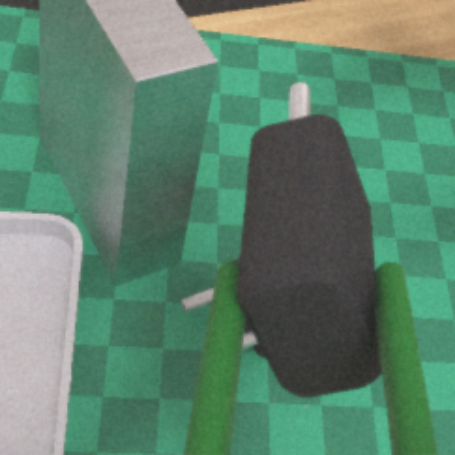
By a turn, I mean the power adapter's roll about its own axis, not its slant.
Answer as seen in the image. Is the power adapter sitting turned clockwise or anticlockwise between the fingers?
Anticlockwise

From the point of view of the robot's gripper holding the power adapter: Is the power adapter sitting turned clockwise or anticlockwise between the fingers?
Anticlockwise

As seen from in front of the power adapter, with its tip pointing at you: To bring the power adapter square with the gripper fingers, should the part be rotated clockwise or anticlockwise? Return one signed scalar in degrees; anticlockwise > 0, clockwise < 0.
+16.7
